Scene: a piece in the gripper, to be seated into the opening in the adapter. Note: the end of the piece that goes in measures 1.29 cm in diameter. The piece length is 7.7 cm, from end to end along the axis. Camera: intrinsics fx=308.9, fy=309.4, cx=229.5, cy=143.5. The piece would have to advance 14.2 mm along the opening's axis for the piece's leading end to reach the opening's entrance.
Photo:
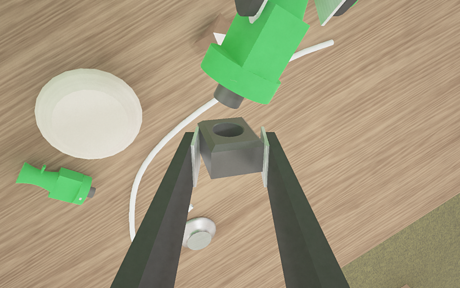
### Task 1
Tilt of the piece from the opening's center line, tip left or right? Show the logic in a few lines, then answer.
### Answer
Tip at [225, 101]
30 mm back along its center line: [259, 38]
If it were straight, that would be at [227, 30]
The difference has a component of 32.6 px right
At about 2.48 px/mm, that's 32.6 / 2.48 = 13.1 mm
Its tail end leans asin(13.1 / 30) = 26° that way, so its tip points left
So: left
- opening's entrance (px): [228, 129]
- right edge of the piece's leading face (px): [237, 107]
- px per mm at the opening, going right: 2.1
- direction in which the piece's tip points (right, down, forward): [-0.47, 0.80, 0.36]
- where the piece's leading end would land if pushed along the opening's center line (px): [224, 130]
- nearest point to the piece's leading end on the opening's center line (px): [229, 100]
